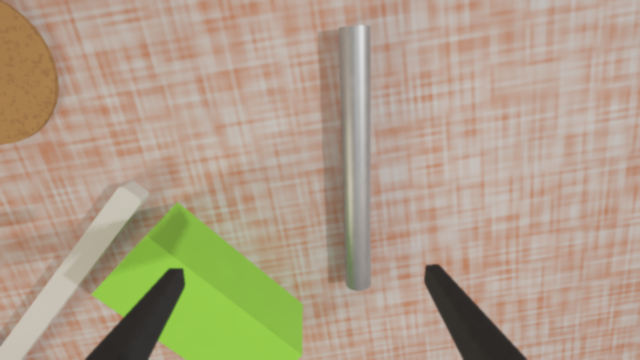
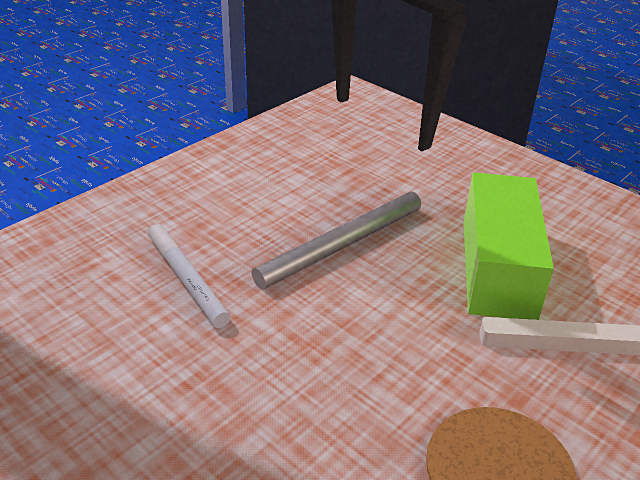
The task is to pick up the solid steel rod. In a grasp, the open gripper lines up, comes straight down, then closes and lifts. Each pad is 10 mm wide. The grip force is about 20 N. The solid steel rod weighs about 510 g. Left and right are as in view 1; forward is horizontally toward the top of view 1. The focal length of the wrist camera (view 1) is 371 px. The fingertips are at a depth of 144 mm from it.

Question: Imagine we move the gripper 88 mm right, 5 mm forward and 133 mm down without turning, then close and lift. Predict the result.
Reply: A finger hits the solid steel rod on the way in.

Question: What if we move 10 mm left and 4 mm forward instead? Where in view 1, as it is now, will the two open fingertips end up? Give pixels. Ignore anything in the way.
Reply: (157, 268) and (400, 264)

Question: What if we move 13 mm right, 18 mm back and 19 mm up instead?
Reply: (212, 350) and (472, 344)
